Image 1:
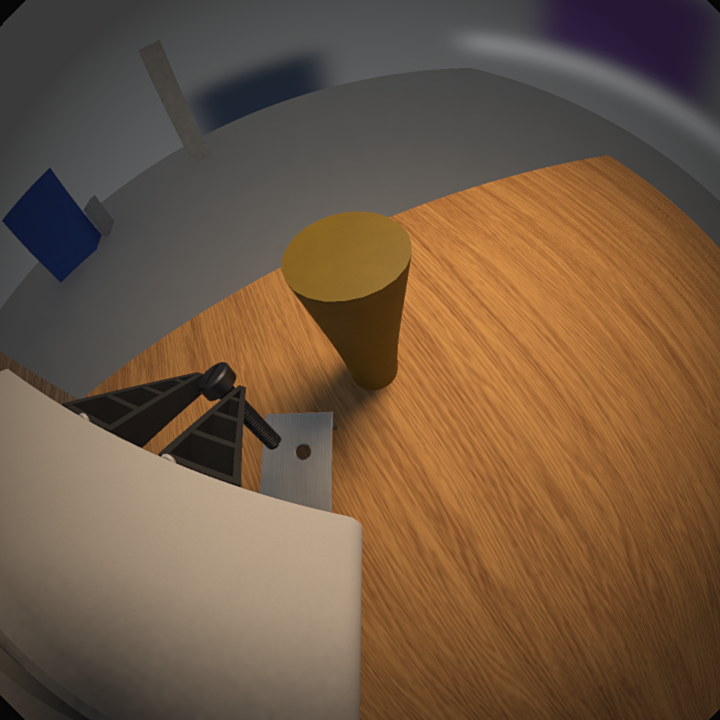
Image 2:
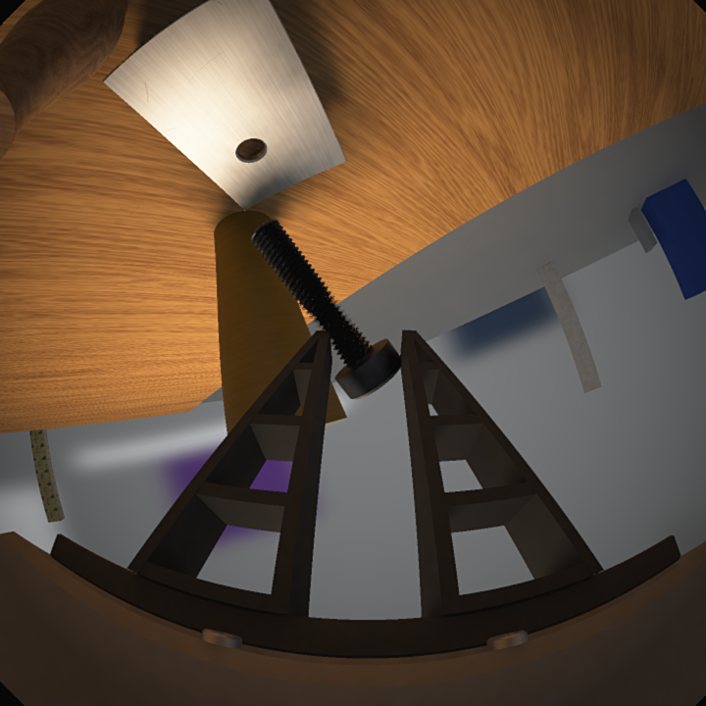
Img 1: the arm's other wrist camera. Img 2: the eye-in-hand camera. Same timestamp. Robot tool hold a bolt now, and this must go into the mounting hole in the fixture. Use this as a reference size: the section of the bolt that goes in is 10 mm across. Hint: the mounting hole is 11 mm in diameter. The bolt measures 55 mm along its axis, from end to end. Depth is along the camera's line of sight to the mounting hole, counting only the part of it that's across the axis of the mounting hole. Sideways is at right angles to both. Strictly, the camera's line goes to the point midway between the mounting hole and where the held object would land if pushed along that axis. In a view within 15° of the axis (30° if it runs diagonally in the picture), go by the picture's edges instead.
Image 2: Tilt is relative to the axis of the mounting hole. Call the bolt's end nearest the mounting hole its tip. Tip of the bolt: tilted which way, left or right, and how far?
23° to the left
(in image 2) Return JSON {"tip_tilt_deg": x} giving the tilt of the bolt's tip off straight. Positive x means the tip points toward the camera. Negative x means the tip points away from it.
{"tip_tilt_deg": 15}
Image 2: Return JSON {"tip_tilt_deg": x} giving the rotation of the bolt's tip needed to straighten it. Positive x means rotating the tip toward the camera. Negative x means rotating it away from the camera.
{"tip_tilt_deg": -15}
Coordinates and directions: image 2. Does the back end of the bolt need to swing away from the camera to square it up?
No
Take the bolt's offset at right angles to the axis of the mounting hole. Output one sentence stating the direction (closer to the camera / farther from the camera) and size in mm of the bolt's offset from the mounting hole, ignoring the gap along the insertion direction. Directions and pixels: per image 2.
The bolt is 4.2 mm closer to the camera.
